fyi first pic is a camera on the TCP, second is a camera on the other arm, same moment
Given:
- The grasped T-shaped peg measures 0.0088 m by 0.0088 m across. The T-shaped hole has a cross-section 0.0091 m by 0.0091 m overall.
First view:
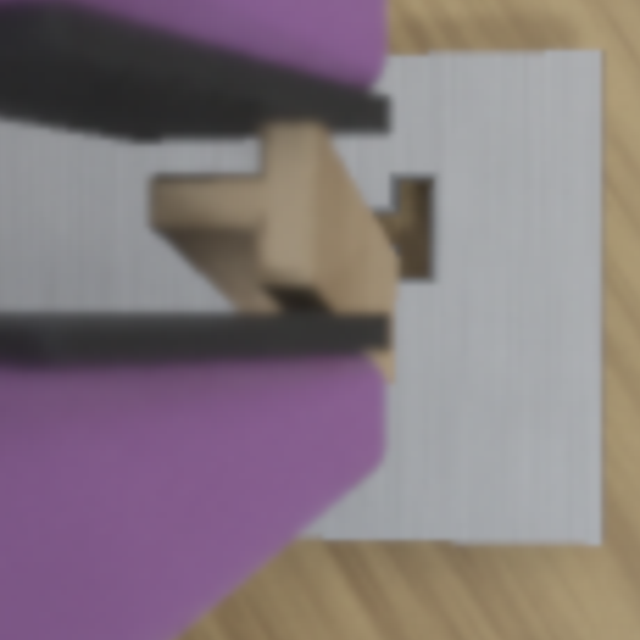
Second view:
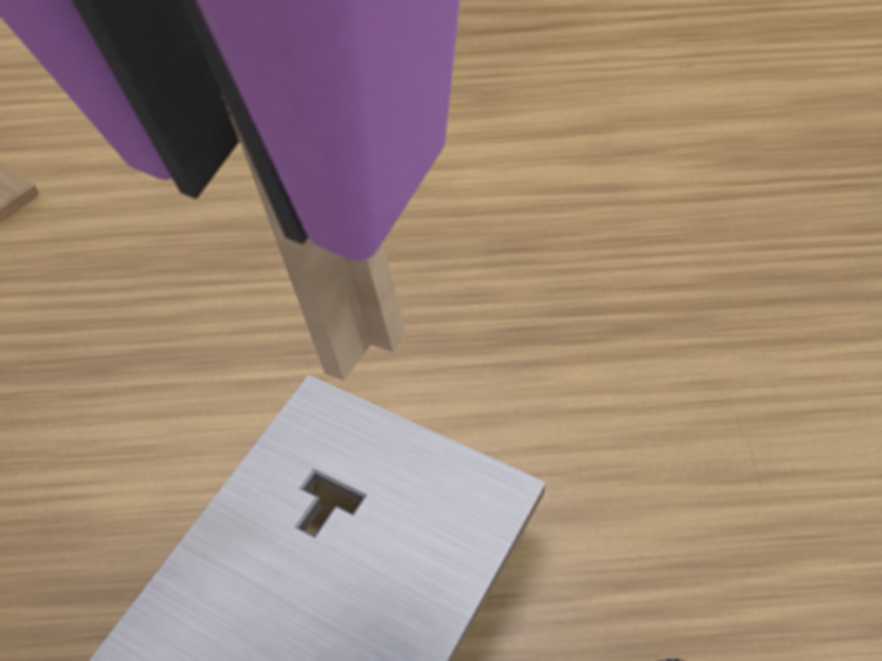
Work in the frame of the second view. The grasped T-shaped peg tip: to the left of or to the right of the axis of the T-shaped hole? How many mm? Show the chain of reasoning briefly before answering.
Tip at [356, 353], T-shaped hole at [322, 506]
Gap along the axis ≈ 41.8 mm
Pushed straight in, it lands at [383, 521]
Its miss has a component of 56.3 px to the right
Scale that way ≈ 6.71 px/mm
Offset = 56.3 / 6.71 = 8.4 mm
Answer: 8.4 mm right
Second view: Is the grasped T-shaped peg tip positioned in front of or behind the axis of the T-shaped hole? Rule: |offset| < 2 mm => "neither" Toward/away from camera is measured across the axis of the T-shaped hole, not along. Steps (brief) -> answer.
Tip at [356, 353], T-shaped hole at [322, 506]
Gap along the axis ≈ 41.8 mm
Pushed straight in, it lands at [383, 521]
Its miss has a component of 28.5 px toward the viewer
Scale that way ≈ 5.92 px/mm
Offset = 28.5 / 5.92 = 4.8 mm
Answer: In front
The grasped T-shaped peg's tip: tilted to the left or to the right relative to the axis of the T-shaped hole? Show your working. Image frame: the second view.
Tip at [356, 353]
10 mm back along its center line: [336, 293]
If it were straight, that would be at [347, 298]
The difference has a component of 9.0 px to the left
At about 9.25 px/mm, that's 9.0 / 9.25 = 1.0 mm
Its tail end leans asin(1.0 / 10) = 6° that way, so its tip points to the right
Answer: Right
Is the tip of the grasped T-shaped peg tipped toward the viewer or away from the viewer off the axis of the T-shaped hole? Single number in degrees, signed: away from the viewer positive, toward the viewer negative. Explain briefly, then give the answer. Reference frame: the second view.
Tip at [356, 353]
10 mm back along its center line: [336, 293]
If it were straight, that would be at [347, 298]
The difference has a component of 7.3 px away from the viewer
At about 6.99 px/mm, that's 7.3 / 6.99 = 1.0 mm
Its tail end leans asin(1.0 / 10) = 6° that way, so its tip points toward the viewer
Answer: -6
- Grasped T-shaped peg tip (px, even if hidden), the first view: [334, 322]
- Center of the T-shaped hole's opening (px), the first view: [381, 227]
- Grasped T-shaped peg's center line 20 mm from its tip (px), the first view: [288, 267]
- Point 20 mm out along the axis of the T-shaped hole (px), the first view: [349, 210]
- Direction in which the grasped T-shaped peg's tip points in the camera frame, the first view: [0.18, 0.17, 0.97]
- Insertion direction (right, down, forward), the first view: [0.19, 0.03, 0.98]
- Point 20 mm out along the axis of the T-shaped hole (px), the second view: [304, 435]
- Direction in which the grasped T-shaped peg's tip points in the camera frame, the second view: [0.15, 0.67, 0.73]
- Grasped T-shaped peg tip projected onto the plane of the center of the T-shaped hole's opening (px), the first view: [404, 333]
